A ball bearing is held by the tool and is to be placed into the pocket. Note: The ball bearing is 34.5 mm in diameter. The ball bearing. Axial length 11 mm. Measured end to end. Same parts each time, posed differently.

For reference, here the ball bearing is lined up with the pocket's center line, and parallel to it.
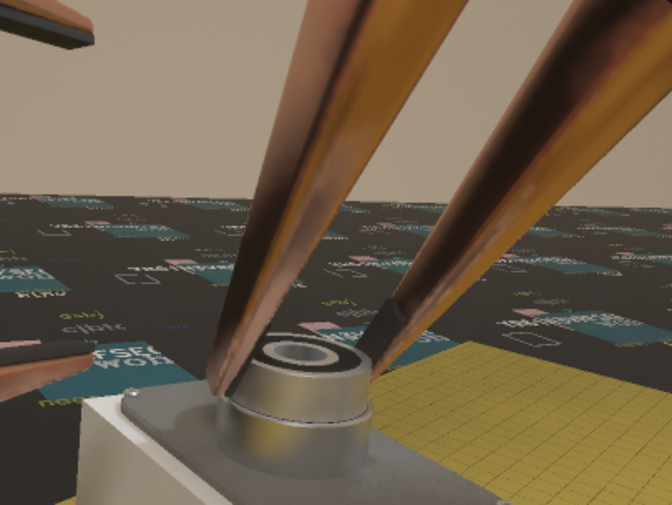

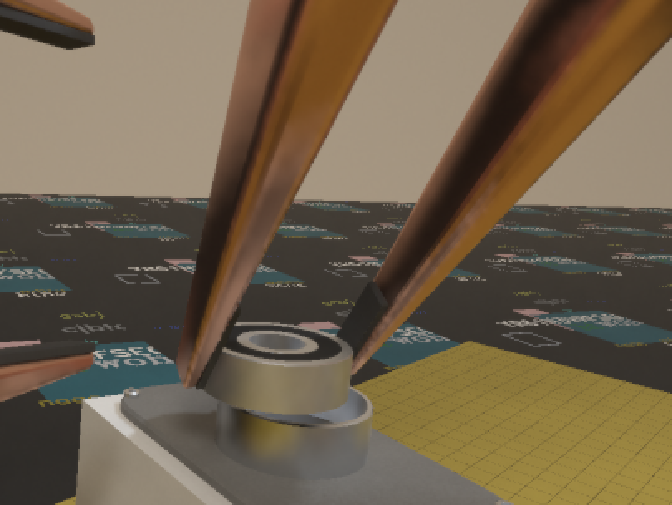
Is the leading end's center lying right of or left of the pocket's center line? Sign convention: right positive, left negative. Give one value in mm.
-6

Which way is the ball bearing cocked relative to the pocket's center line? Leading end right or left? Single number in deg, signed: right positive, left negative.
1

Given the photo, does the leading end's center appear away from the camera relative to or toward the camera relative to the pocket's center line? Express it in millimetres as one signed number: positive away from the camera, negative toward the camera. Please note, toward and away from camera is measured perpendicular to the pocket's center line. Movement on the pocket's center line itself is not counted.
-12
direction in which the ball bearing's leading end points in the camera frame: [-0.07, 0.98, 0.17]
